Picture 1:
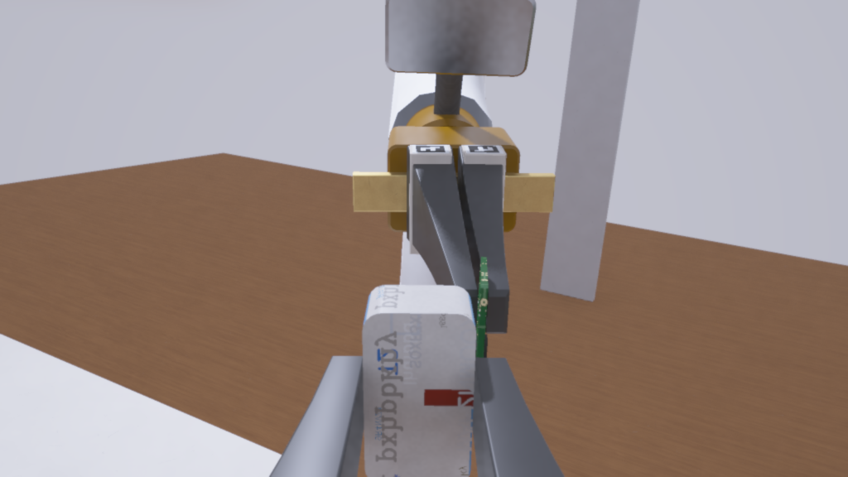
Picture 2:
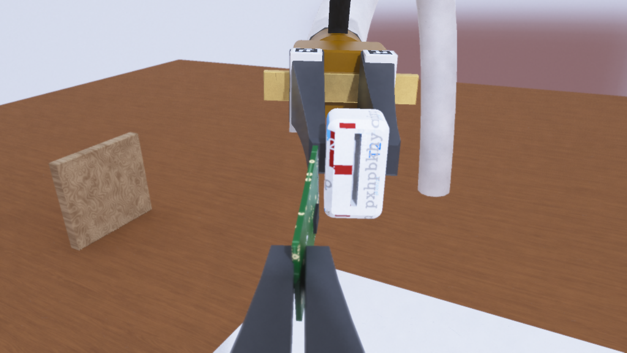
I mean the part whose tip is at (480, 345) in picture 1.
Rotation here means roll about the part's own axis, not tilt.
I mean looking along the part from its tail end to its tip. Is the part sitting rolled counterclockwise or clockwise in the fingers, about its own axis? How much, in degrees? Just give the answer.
Counterclockwise, 3°
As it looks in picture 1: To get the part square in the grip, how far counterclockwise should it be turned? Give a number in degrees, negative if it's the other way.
3
